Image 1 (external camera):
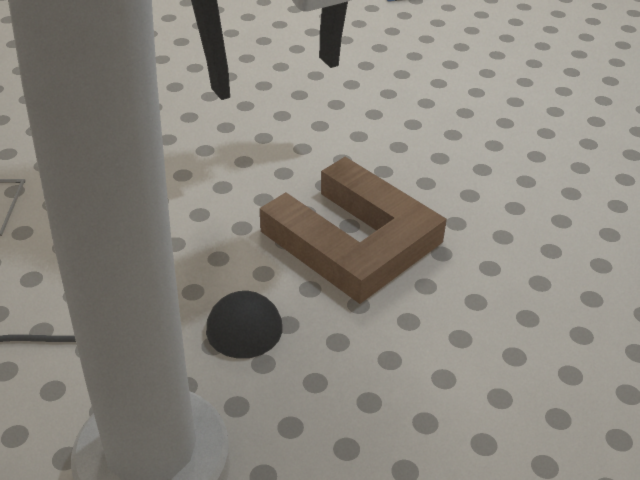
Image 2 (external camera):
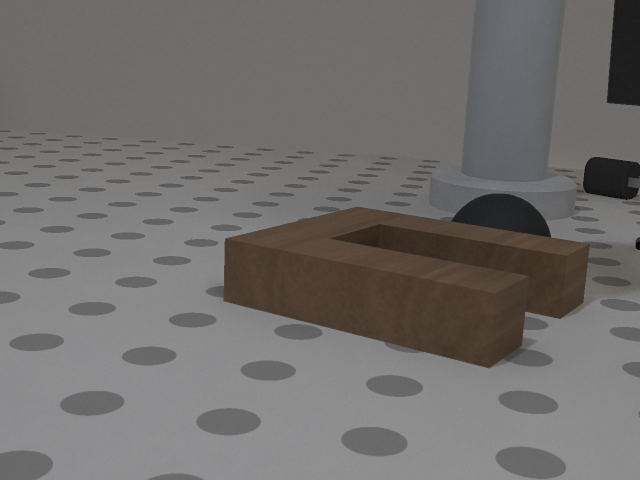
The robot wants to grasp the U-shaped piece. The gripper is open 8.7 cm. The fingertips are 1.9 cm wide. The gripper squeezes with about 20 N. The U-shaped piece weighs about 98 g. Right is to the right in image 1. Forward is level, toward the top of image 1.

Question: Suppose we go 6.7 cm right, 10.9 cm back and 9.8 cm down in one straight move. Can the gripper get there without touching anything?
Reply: No
